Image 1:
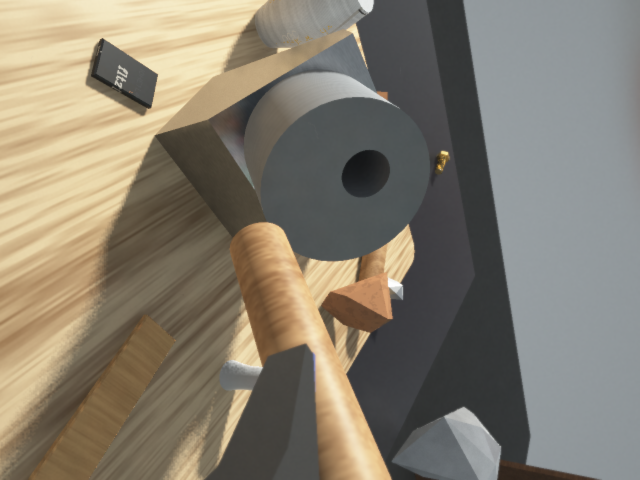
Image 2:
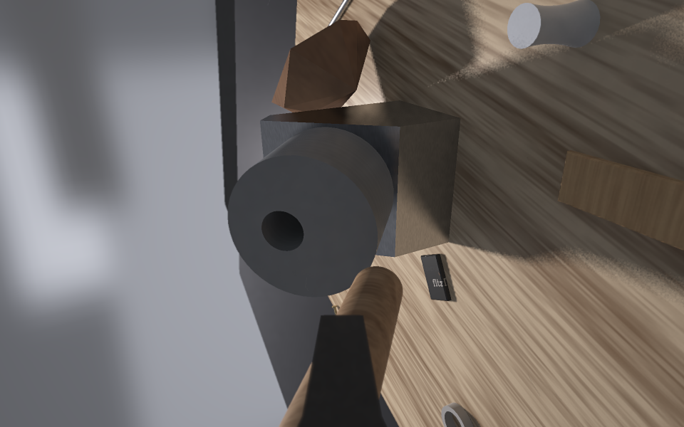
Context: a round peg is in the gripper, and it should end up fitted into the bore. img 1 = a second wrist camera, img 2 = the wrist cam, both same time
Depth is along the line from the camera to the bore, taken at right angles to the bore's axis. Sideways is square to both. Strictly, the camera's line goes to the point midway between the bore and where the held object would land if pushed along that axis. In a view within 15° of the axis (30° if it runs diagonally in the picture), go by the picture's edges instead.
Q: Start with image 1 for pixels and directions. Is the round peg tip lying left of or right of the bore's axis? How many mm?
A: Left, 42 mm
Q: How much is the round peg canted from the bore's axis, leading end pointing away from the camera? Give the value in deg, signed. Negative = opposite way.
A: -10
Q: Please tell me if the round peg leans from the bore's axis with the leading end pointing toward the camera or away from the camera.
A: Toward
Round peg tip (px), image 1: (258, 245)
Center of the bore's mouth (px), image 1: (366, 174)
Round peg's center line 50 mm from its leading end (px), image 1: (308, 386)
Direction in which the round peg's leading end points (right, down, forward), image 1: [-0.32, -0.63, 0.71]
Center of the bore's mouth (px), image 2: (282, 231)
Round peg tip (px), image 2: (377, 289)
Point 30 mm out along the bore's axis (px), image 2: (250, 270)
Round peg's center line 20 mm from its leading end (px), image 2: (367, 316)
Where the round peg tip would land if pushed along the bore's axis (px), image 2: (386, 262)
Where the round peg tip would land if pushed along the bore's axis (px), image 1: (249, 216)
